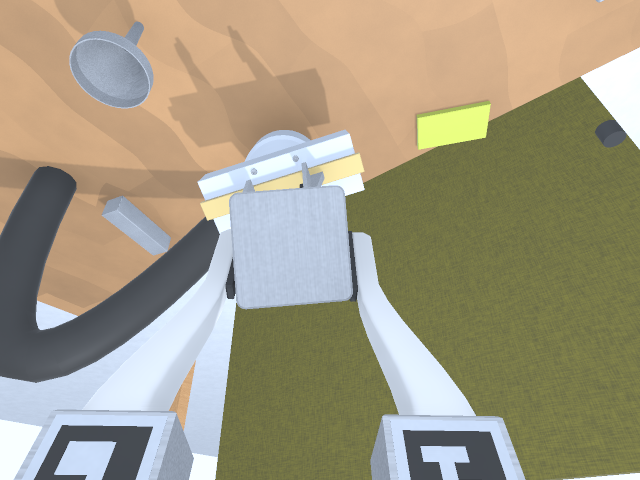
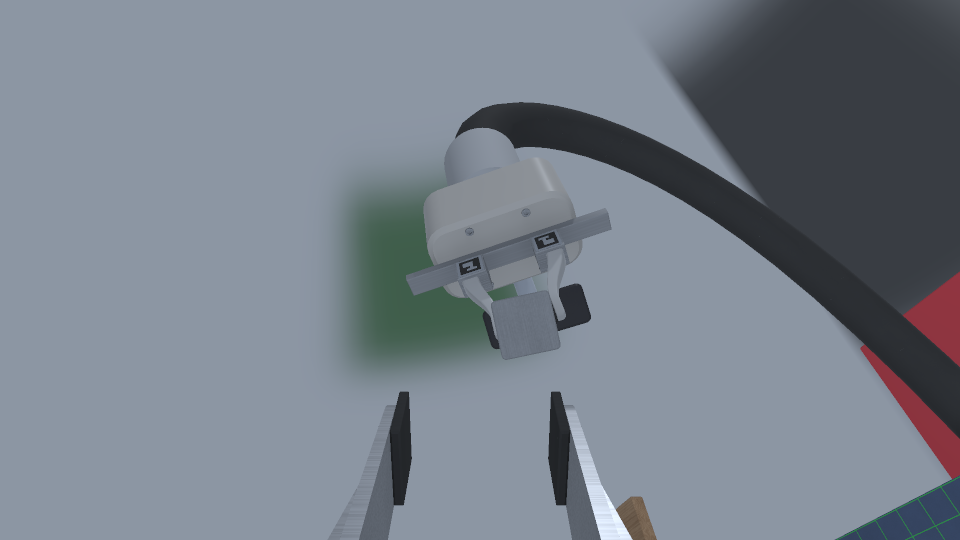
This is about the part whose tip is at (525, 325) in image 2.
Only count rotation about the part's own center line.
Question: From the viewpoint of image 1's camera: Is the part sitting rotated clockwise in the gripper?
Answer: no
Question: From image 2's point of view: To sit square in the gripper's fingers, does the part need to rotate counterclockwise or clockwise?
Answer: counterclockwise
